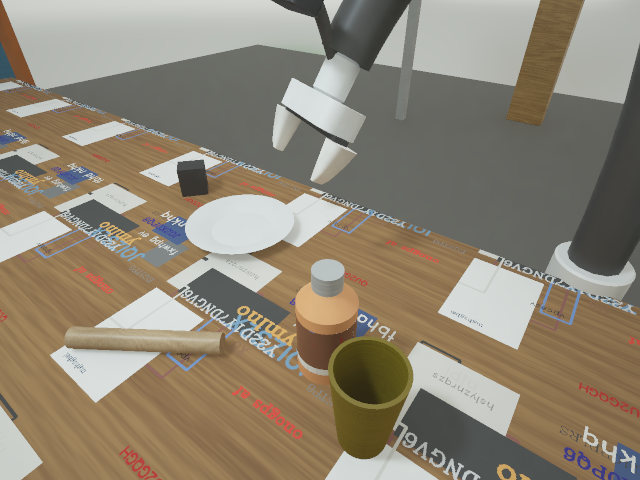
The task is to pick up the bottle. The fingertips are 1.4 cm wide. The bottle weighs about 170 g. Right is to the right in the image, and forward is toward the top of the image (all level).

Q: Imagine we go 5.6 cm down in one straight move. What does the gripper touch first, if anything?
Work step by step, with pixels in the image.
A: Path of the gripper's tip: (295, 164) to (296, 203)
Height above the table: 12.2 cm to 6.6 cm
Nothing is in the way.
Answer: Nothing
